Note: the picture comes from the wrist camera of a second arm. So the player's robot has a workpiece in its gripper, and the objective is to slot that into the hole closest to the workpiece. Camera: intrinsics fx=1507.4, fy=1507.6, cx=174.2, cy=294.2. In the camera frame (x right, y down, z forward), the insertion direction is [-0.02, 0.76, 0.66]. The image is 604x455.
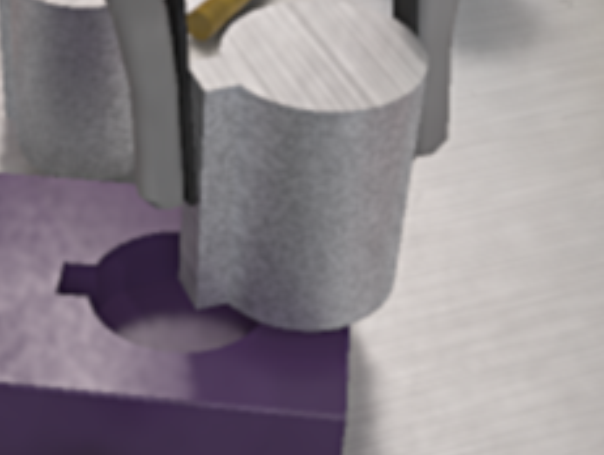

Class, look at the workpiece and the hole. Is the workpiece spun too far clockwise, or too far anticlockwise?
anticlockwise
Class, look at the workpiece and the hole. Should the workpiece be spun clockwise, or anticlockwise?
clockwise
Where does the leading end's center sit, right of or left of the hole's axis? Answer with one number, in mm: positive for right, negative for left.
18.9
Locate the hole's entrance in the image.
(179, 288)
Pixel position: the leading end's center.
(302, 268)
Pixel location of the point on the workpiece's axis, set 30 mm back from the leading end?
(318, 107)
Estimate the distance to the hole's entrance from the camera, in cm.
23.8 cm
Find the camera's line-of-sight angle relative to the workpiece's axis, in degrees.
50 deg
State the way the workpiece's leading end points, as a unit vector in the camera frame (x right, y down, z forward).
[-0.02, 0.76, 0.66]
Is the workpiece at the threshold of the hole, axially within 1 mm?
No
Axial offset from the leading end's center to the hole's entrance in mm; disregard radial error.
4.9 mm
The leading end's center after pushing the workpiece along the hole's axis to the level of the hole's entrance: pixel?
(300, 292)
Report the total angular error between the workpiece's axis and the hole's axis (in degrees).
0 deg
